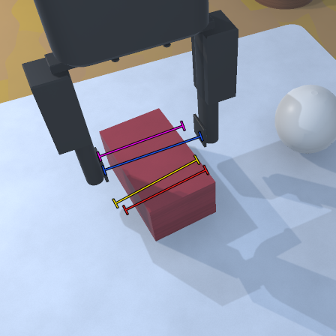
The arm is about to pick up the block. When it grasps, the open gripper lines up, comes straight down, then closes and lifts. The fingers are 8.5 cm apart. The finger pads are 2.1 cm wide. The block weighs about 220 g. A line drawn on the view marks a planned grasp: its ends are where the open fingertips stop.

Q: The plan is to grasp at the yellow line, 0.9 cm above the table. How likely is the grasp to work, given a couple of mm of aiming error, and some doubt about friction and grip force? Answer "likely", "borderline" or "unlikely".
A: likely
